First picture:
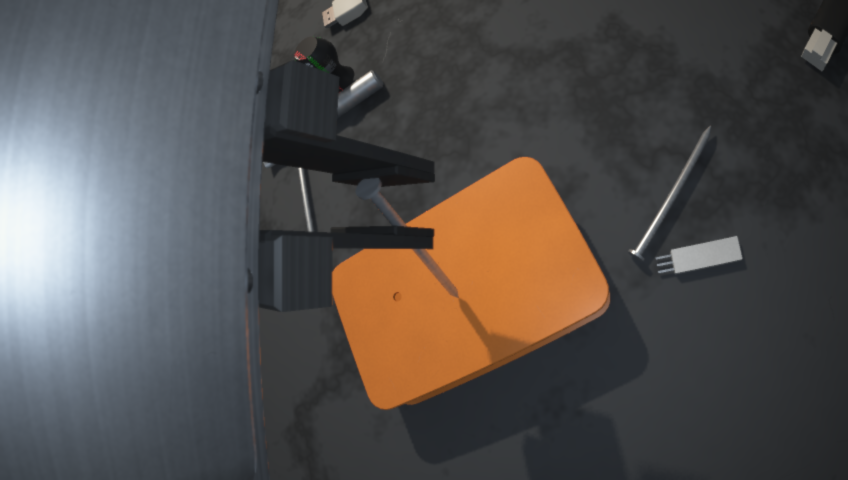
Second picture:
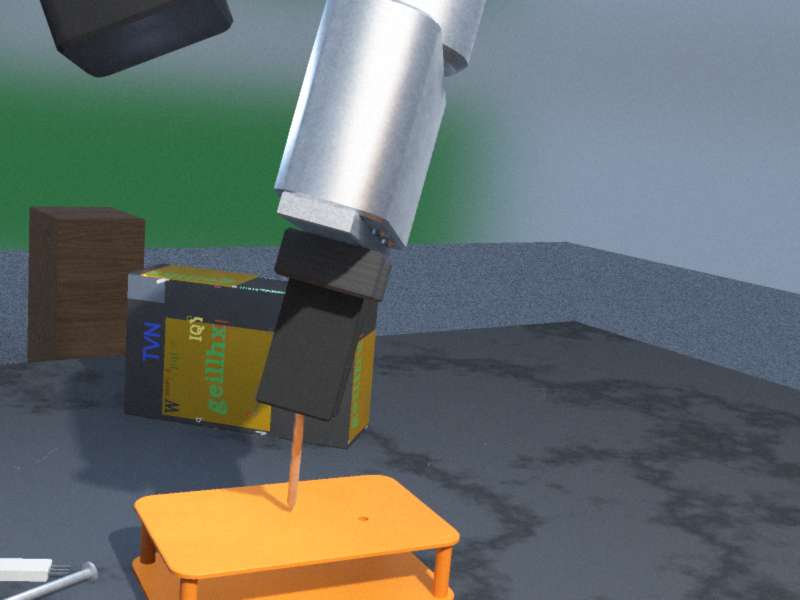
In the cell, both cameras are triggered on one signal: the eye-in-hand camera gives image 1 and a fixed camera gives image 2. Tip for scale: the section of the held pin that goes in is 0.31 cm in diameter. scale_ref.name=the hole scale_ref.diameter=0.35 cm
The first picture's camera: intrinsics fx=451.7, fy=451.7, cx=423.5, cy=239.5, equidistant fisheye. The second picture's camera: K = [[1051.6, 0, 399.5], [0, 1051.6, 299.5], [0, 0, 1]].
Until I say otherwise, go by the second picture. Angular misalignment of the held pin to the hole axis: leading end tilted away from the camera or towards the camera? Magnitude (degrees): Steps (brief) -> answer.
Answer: If it were straight, the held pin would be seen about 67° from end-on
It's seen about 47° from end-on
Its back end leans 67 - 47 = 20° towards the camera, so its leading end points away from the camera
Answer: 20° away
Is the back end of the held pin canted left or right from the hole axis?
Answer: right
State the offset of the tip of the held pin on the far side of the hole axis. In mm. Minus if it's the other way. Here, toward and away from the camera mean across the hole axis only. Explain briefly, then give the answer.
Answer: The second picture: leading end at (290, 511), hole at (363, 518)
The first picture: leading end at (458, 297), hole at (397, 296)
Let g be the gap along the axis, d the offset away from the second picture's camera, and s the offset to the right in the second picture
s ≈ -24.0 mm
In the second picture it looks 0.5 mm out along the axis: 0.92 g + 0.39 d + 0.01 s = 0.5
In the first picture it looks -4.7 mm across the axis (down is positive): 0.96 d + 0.26 s = -4.7
Solving: g = 0.1 mm, d = 1.6 mm
Answer: 1.6
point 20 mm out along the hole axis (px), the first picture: (369, 289)
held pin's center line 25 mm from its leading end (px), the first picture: (428, 261)
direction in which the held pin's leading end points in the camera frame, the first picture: [0.42, 0.54, 0.73]
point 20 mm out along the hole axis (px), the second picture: (367, 461)
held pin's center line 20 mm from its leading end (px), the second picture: (295, 465)
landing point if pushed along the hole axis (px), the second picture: (290, 512)
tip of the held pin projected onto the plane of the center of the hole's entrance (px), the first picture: (458, 297)
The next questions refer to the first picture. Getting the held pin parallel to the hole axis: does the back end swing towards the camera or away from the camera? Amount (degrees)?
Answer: 8° towards
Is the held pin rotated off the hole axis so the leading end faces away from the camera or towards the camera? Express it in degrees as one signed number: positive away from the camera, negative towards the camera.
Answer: -8
